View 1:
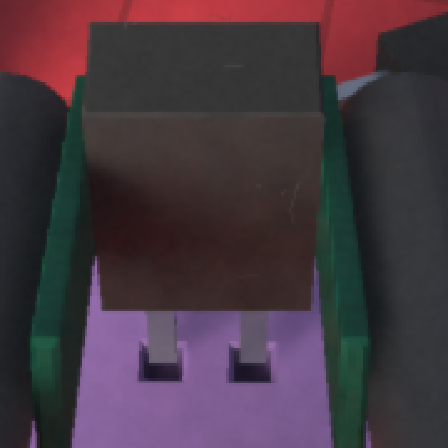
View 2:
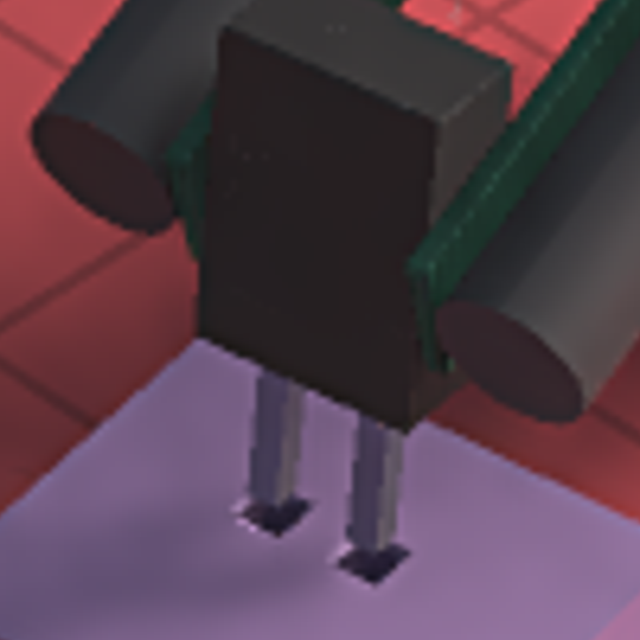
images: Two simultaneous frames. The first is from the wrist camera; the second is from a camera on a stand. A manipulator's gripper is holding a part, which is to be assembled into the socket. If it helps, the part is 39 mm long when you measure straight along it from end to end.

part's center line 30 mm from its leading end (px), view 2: [356, 157]
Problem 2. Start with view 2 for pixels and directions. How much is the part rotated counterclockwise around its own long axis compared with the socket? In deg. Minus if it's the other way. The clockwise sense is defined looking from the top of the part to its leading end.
1
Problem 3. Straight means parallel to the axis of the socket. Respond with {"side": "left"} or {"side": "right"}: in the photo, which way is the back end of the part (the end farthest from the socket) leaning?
{"side": "right"}
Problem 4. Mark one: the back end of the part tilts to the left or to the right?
right
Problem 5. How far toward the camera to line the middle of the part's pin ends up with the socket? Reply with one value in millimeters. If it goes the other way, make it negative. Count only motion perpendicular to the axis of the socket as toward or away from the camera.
0.0
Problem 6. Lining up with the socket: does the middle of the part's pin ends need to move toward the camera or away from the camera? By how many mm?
0.0 mm
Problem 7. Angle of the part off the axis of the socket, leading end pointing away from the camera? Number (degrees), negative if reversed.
-3
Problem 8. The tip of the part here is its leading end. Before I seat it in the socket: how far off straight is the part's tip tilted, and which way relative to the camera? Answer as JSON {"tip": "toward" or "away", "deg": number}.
{"tip": "toward", "deg": 3}
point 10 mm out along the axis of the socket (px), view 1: [207, 294]
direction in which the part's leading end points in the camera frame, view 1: [0.00, 0.70, 0.72]
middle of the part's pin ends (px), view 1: [208, 351]
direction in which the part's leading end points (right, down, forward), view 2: [-0.06, 0.74, 0.67]
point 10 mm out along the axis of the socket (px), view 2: [326, 420]
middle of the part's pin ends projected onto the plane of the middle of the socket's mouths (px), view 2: [319, 532]
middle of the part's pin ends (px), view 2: [320, 516]
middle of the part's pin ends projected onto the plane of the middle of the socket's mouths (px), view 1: [208, 361]
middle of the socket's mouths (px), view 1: [208, 361]
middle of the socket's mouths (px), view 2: [320, 532]
